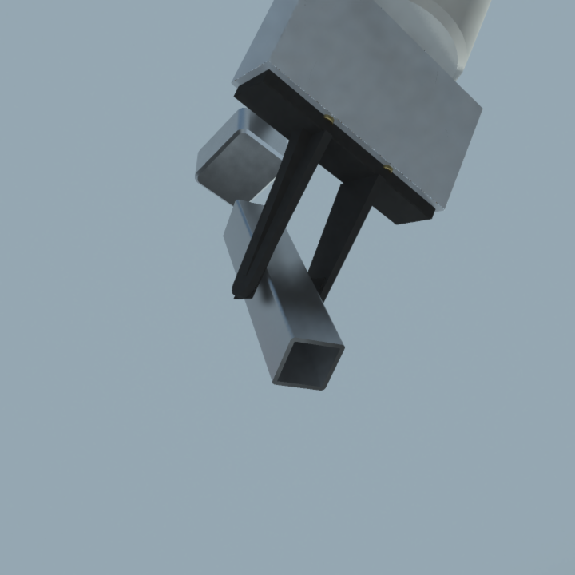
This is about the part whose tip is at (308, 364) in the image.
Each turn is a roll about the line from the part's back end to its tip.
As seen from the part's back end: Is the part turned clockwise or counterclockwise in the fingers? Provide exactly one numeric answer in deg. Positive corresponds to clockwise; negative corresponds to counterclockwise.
20.9
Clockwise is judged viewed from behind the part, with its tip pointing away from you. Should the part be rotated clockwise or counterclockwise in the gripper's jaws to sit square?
Counterclockwise
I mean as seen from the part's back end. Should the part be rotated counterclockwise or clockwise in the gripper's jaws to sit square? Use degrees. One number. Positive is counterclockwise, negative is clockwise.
20.9
